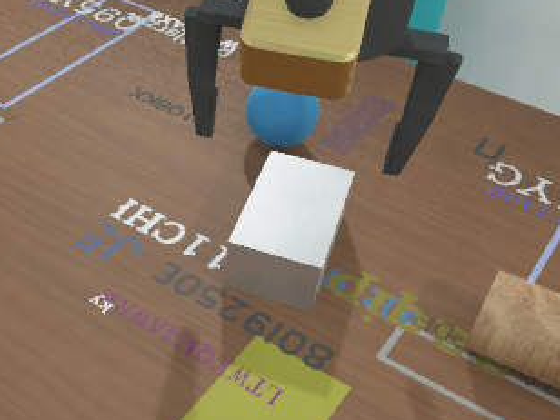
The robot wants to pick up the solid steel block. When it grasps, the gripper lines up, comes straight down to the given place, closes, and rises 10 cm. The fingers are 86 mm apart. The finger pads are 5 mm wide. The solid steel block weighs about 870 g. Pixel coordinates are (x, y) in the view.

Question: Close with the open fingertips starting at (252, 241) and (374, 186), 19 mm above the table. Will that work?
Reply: No.
